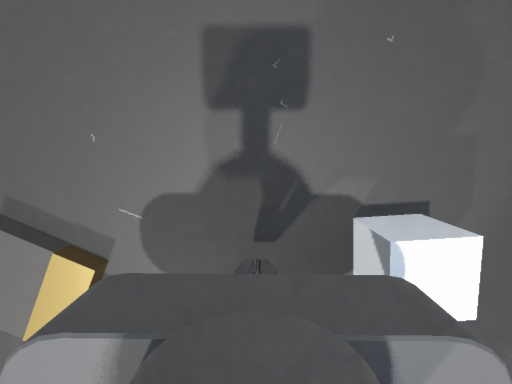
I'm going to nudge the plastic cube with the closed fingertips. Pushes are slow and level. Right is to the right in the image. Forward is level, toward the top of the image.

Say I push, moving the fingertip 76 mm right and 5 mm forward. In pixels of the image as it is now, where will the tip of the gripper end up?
(382, 253)

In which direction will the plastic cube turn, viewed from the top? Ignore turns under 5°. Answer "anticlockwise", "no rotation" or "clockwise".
no rotation

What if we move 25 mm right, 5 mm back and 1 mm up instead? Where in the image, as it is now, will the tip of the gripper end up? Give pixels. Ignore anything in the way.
(297, 270)
